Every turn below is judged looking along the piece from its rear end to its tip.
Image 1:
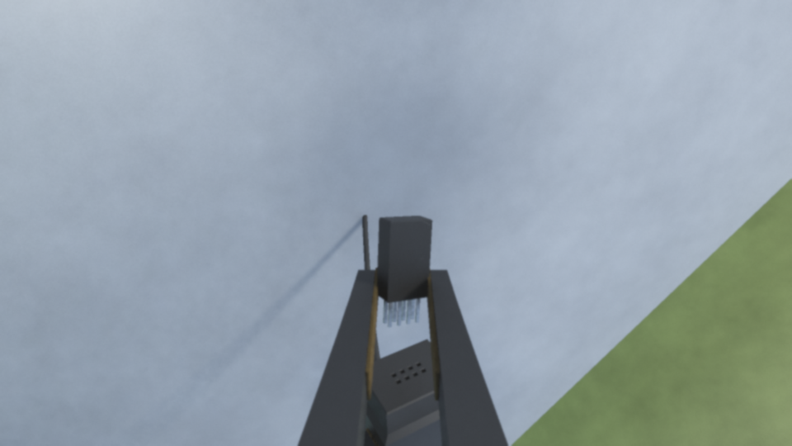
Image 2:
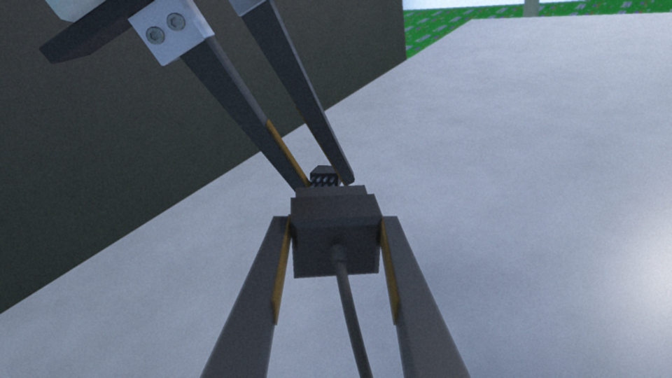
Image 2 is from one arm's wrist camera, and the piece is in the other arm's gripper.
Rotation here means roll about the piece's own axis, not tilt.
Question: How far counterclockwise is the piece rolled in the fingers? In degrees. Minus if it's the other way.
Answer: 28.5
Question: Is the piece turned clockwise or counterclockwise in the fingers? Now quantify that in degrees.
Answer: 28.5° counterclockwise
